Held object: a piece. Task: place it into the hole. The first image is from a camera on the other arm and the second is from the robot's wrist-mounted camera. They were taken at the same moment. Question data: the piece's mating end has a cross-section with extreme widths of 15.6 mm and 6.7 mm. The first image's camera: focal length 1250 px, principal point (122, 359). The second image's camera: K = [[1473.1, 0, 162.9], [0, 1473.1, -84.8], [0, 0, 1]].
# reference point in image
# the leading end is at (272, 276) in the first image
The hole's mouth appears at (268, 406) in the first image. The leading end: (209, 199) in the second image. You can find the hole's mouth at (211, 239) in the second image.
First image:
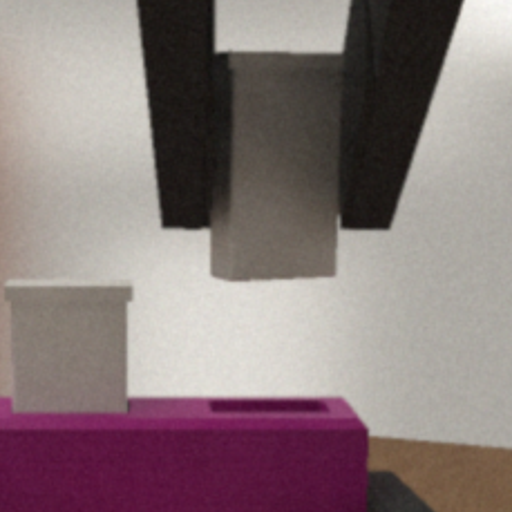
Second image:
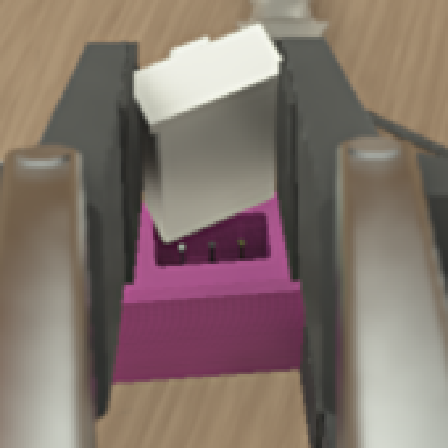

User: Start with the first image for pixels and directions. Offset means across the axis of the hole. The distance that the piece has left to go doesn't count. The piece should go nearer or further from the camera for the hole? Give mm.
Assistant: Further, 4.4 mm.
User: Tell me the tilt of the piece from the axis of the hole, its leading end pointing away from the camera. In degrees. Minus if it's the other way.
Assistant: 0
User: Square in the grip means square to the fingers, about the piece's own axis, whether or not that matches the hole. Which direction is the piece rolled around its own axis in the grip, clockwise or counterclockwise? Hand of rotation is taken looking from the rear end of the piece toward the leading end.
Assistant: Counterclockwise
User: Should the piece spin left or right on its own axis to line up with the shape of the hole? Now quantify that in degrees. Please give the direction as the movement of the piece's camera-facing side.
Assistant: 21 degrees left
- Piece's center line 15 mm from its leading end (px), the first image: (275, 160)
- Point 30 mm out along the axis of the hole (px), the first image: (273, 186)
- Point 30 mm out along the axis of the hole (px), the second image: (208, 121)
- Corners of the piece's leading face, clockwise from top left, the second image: (143, 202), (252, 156), (276, 197), (165, 244)
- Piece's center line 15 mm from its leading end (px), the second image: (208, 136)
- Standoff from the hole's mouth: 18.5 mm
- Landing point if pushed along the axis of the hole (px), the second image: (211, 268)
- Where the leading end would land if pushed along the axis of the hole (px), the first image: (269, 414)
